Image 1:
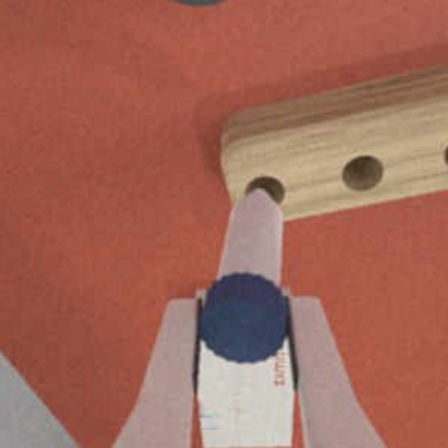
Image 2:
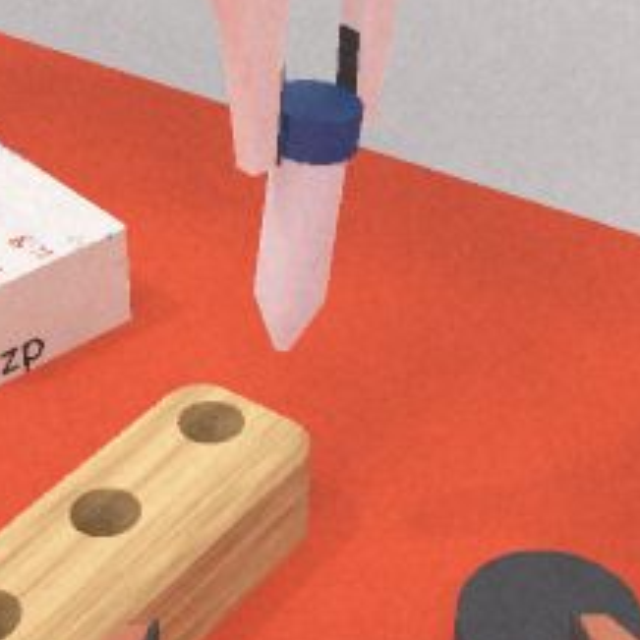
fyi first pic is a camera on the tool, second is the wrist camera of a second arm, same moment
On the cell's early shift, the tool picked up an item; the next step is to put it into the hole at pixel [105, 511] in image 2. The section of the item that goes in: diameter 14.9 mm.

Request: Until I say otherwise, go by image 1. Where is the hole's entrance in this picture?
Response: (362, 173)
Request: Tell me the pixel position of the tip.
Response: (259, 194)
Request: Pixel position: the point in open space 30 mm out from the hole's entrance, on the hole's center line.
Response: (382, 221)
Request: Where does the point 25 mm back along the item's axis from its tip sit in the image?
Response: (253, 242)
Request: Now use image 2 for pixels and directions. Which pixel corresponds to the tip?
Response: (282, 346)
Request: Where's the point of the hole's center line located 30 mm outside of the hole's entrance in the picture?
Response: (96, 403)
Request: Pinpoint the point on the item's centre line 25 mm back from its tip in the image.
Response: (296, 246)
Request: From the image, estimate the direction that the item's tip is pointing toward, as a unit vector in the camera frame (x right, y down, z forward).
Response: [-0.13, 0.83, 0.54]
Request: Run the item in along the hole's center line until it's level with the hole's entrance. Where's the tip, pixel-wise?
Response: (281, 458)
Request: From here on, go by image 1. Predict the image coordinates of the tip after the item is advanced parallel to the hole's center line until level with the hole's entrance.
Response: (255, 145)
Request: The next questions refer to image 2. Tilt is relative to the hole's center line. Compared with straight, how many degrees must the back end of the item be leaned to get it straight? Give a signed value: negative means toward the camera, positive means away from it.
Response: -2°
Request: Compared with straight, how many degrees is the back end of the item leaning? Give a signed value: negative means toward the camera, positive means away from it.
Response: +2°
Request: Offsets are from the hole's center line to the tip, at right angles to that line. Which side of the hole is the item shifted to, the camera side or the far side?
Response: The far side, 14.6 mm.
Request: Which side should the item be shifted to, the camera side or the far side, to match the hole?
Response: The camera side, 14.6 mm.
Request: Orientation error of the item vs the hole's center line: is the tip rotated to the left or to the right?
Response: Left
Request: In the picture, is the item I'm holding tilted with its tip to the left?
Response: Yes
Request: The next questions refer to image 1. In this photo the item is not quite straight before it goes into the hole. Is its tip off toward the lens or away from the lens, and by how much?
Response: Away from the lens, 4°
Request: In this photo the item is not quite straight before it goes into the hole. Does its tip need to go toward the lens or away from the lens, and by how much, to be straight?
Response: Toward the lens, 4°
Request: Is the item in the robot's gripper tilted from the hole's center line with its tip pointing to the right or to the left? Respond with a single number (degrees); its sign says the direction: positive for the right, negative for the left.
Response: 5
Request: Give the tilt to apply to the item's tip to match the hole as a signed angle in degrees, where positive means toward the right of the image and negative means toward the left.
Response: -5°
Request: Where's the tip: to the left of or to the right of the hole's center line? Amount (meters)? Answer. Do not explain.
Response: Left, 0.0346 m
